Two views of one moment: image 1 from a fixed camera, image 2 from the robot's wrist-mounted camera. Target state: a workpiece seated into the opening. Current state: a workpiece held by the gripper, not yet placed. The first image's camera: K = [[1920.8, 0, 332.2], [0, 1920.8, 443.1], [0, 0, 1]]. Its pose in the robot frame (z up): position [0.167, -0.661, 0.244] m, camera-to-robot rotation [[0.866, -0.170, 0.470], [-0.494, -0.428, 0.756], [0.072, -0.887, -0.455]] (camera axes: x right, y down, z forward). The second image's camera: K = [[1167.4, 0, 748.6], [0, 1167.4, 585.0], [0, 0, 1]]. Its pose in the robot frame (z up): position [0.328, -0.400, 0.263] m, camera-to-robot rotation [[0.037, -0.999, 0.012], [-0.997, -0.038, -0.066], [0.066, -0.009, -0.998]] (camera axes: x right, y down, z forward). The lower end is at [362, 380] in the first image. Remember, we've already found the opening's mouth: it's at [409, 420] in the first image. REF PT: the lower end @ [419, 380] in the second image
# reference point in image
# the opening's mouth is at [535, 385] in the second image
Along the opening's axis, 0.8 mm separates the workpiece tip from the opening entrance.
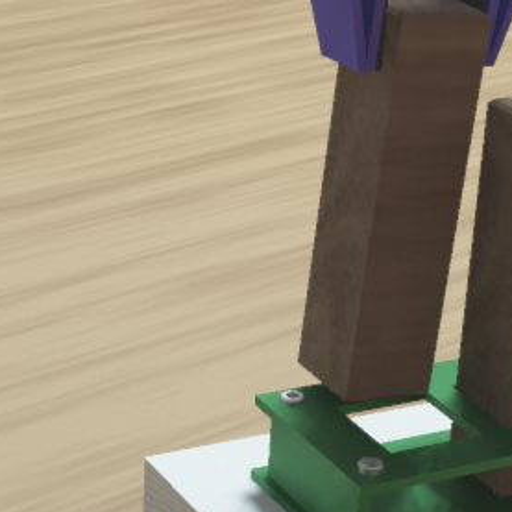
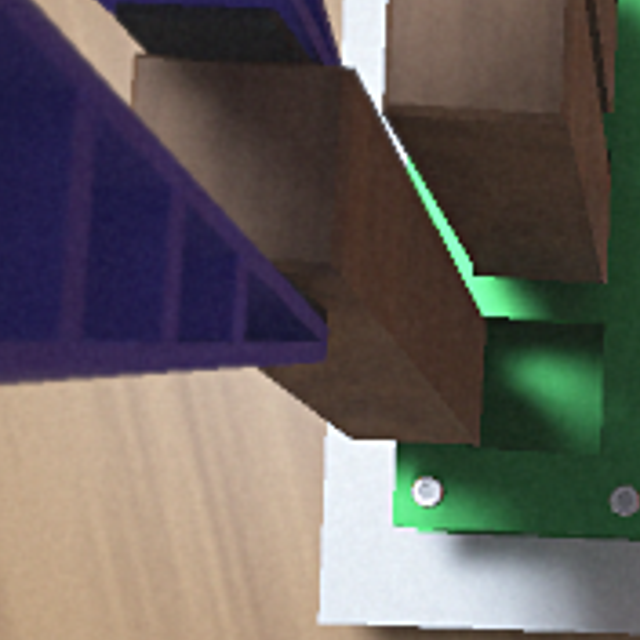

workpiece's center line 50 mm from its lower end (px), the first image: [397, 146]
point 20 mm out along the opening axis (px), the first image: [418, 328]
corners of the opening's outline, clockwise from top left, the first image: [336, 407], [425, 390], [482, 434], [391, 452]
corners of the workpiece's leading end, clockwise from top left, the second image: [364, 321], [480, 327], [474, 440], [357, 434]
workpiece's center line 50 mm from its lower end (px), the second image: [326, 269]
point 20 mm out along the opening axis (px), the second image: [519, 359]
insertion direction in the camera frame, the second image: [-0.07, 0.01, 1.00]
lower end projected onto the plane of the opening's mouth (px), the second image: [420, 381]
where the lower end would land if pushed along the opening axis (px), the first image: [361, 384]
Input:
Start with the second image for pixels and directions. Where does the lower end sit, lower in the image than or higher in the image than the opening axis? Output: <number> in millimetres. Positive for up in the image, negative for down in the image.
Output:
0.3
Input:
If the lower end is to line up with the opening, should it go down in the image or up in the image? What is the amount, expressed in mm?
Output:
down, 0.3 mm
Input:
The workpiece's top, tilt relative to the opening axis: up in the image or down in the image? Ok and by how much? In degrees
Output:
up, 4°
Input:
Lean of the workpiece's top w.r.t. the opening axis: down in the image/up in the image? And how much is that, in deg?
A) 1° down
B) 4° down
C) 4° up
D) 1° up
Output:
C
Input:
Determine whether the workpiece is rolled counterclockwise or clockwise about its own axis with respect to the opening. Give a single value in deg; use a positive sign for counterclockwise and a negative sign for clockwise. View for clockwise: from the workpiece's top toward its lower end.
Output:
0
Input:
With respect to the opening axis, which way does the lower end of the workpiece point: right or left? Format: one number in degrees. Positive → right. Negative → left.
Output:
0
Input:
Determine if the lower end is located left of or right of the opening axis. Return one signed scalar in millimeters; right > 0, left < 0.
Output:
-18.0
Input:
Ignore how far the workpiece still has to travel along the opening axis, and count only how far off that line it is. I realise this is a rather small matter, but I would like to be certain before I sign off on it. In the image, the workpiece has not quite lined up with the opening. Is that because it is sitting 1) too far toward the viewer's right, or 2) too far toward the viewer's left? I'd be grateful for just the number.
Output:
2
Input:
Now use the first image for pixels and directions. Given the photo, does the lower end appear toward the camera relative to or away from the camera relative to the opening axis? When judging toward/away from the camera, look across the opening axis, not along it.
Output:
away
